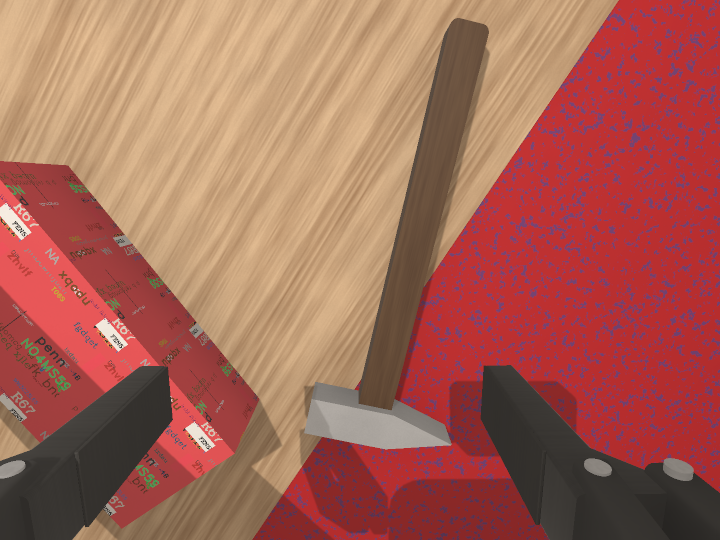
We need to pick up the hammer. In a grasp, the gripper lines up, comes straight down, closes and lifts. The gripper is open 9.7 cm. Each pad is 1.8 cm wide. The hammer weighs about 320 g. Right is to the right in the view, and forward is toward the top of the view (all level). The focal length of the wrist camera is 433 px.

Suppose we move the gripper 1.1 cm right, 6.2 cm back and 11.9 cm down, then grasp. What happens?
It's held firmly, and lifts cleanly.

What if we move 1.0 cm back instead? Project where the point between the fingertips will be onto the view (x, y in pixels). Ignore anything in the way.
[326, 422]

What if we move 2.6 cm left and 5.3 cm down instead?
[274, 335]

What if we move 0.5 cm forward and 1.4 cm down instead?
[329, 361]

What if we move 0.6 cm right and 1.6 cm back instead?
[347, 439]

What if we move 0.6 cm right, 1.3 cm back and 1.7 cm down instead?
[348, 405]

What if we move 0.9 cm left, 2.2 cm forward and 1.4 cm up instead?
[290, 342]

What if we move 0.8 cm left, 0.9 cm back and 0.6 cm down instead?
[304, 408]

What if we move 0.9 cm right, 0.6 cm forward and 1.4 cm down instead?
[356, 356]
